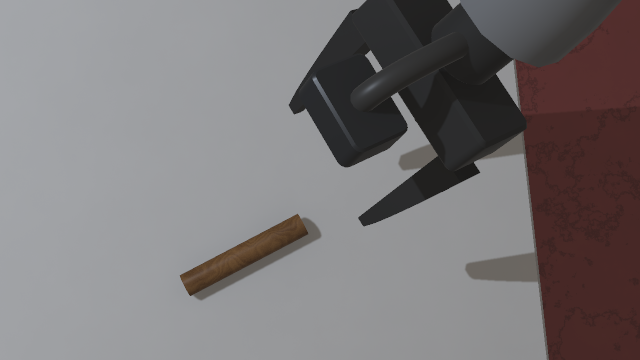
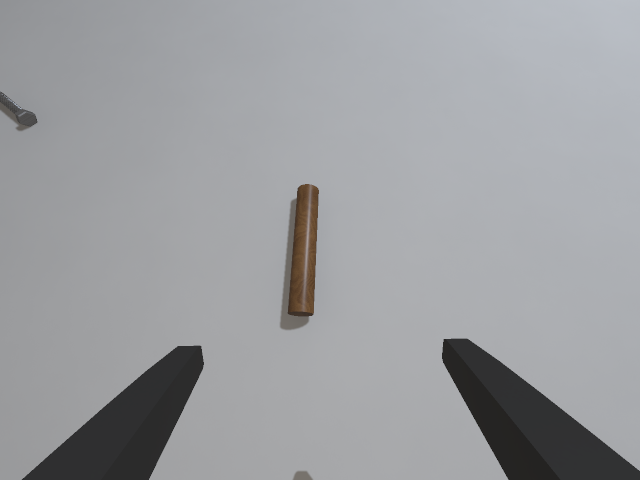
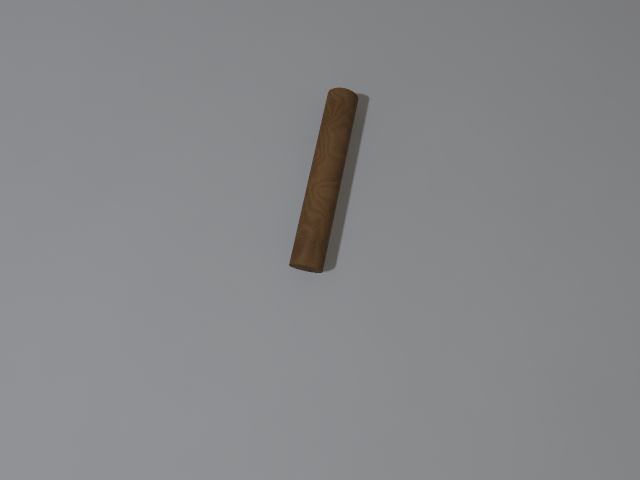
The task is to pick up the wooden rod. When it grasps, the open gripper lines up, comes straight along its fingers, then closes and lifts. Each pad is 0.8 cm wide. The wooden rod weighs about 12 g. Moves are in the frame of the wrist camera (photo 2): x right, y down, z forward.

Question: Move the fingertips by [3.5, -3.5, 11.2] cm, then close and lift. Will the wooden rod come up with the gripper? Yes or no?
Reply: No

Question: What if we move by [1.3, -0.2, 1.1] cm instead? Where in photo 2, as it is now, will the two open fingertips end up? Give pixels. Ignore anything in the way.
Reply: [250, 337] and [465, 331]

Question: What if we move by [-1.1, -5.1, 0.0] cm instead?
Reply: [168, 197] and [408, 190]
